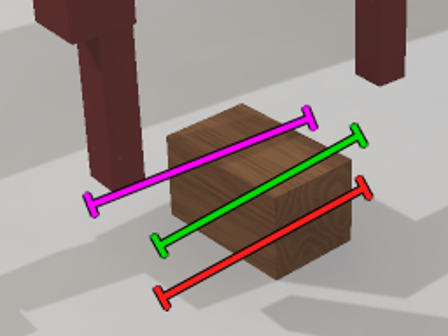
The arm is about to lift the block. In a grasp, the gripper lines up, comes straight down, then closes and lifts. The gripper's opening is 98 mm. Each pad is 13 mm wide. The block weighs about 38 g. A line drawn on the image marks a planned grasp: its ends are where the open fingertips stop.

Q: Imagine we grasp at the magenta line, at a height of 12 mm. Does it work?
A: No.
